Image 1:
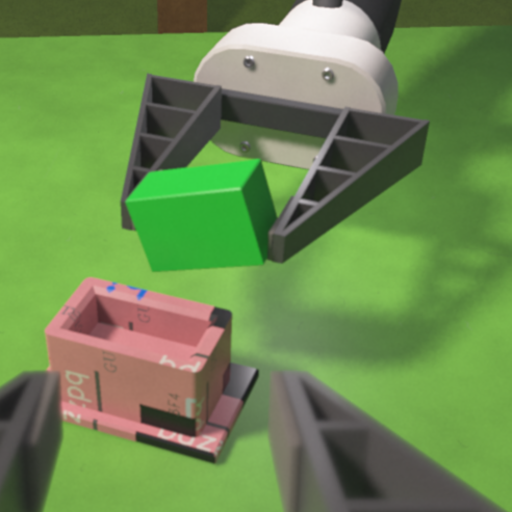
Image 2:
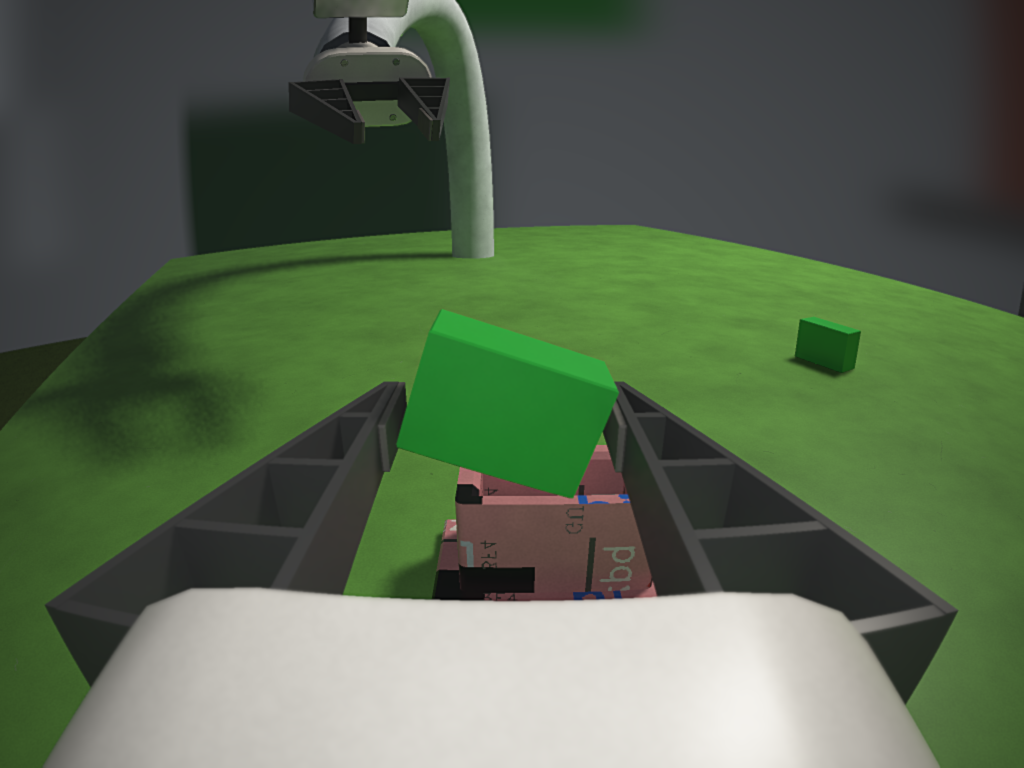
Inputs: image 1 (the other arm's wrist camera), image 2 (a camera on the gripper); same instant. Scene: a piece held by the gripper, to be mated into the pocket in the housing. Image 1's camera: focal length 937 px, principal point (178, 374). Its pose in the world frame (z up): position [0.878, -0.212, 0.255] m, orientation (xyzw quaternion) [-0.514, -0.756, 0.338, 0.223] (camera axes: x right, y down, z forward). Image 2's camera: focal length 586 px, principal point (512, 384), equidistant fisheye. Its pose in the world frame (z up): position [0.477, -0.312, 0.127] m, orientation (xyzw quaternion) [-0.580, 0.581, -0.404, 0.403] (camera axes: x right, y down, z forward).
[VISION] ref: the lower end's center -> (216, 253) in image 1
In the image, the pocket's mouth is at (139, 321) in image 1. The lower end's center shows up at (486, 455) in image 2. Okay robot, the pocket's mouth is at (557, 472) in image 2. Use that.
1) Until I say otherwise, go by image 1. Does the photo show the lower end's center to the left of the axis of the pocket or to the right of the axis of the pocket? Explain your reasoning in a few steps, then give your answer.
Lower end at (216, 253), pocket at (139, 321)
Gap along the axis ≈ 19.0 mm
Pushed straight in, it lands at (215, 295)
Its miss has a component of 76.6 px to the right
Scale that way ≈ 2.68 px/mm
Offset = 76.6 / 2.68 = 28.6 mm
Final answer: Right
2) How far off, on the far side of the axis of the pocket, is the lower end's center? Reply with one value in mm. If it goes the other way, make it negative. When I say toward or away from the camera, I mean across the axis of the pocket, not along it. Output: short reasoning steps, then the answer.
Image 1: lower end at (216, 253), pocket at (139, 321)
Image 2: lower end at (486, 455), pocket at (557, 472)
Let g be the gap along the axis, d the offset away from image 1's camera, and s the offset to the right in image 1
s ≈ 28.5 mm
In image 1 it looks 23.6 mm out along the axis: 0.78 g + 0.63 d - 0.03 s = 23.6
In image 2 it looks 3.6 mm out along the axis: 0.87 g - 0.43 d - 0.22 s = 3.6
Solving: g = 18.9 mm, d = 15.4 mm
Final answer: 15.4
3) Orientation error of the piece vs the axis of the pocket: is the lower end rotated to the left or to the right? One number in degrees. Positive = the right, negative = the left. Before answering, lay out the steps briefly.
Lower end at (216, 253)
30 mm back along its center line: (192, 180)
If it were straight, that would be at (218, 181)
The difference has a component of 25.5 px to the left
At about 2.89 px/mm, that's 25.5 / 2.89 = 8.8 mm
Its upper end leans asin(8.8 / 30) = 17° that way, so its lower end points to the right
Final answer: 17
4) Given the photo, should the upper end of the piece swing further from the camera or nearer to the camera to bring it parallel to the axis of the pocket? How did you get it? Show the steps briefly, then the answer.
If it were straight, the piece would be seen about 55° from end-on
It's seen about 63° from end-on
Its upper end leans 63 - 55 = 8° further from the camera, so its lower end points nearer to the camera
Final answer: Nearer
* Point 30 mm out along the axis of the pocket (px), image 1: (136, 254)
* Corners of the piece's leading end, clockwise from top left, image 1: (174, 243), (280, 234), (263, 265), (154, 272)
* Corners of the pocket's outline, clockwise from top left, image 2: (482, 454), (626, 453), (640, 490), (478, 492)
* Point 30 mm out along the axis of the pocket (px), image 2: (560, 380)
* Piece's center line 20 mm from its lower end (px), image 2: (511, 385)
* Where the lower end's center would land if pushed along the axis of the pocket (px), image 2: (488, 517)
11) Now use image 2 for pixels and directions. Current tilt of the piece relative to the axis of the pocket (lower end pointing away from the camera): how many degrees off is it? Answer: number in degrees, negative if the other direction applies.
-1
